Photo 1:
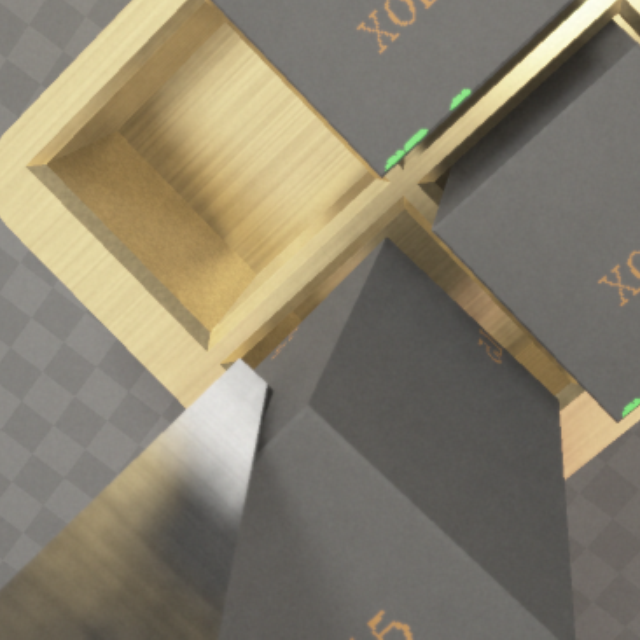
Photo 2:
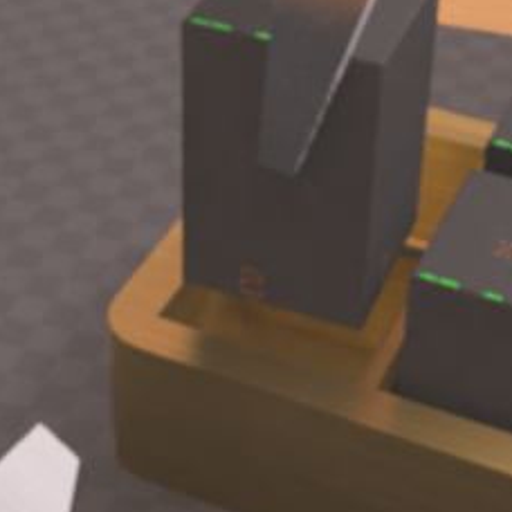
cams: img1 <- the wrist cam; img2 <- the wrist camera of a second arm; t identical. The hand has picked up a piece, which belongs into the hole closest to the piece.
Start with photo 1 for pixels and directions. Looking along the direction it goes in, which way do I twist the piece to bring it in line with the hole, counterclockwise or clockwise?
Twist it 3° clockwise.

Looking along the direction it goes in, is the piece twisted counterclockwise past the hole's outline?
Yes.

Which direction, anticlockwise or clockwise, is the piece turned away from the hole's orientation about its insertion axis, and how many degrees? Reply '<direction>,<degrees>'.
anticlockwise,3
